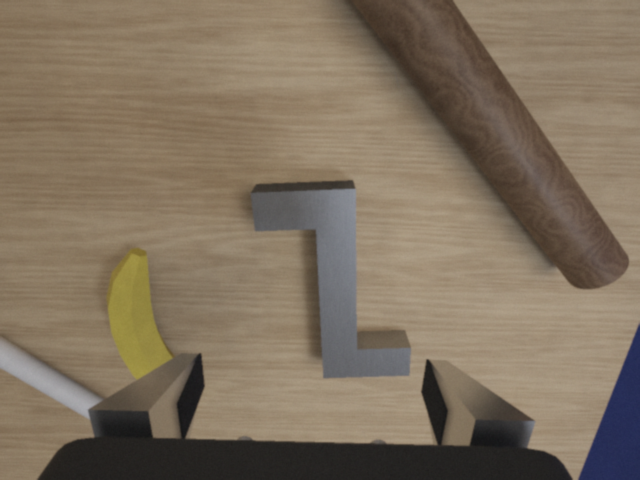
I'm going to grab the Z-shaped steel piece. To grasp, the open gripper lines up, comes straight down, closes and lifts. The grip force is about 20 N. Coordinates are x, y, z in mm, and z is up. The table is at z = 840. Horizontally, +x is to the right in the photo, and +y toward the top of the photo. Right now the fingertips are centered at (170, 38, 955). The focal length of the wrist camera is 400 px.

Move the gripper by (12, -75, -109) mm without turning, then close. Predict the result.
A finger hits the Z-shaped steel piece on the way in.

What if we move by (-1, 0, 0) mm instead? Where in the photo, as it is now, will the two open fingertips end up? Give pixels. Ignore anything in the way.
(201, 369) and (421, 375)
